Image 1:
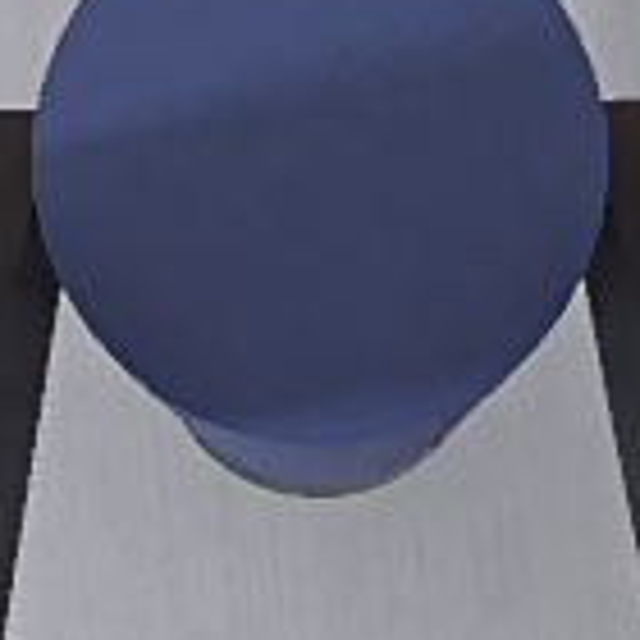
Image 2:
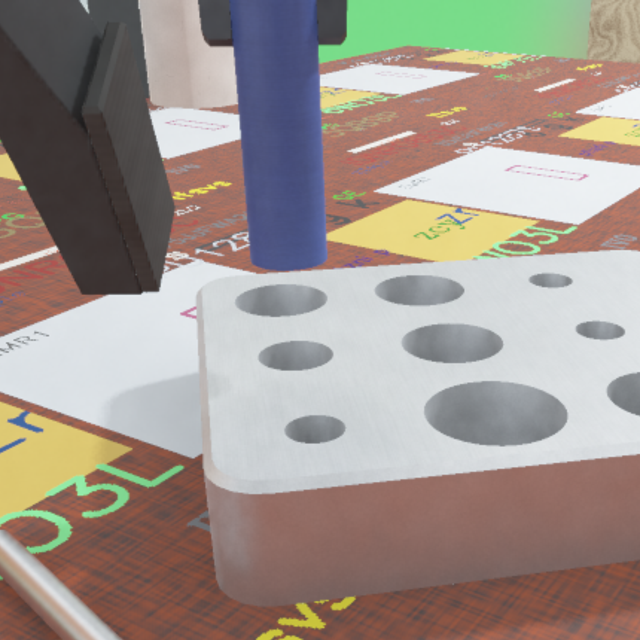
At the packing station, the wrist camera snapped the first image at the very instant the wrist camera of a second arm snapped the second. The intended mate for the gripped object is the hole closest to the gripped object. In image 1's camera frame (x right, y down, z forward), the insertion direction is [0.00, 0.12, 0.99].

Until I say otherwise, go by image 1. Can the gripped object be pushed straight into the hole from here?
Yes. It's lined up and straight, so guide it straight in.
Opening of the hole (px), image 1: (319, 334)
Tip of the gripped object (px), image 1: (322, 302)
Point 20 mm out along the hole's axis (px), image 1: (319, 309)
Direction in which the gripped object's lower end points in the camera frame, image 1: [0.00, 0.12, 0.99]
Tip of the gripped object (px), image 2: (289, 258)
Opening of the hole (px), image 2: (295, 355)
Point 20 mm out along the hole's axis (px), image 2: (291, 277)
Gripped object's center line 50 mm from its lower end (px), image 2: (275, 30)
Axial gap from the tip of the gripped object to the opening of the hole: 25 mm
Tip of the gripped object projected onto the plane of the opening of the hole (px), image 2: (295, 355)
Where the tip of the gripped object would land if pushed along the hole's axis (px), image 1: (323, 335)
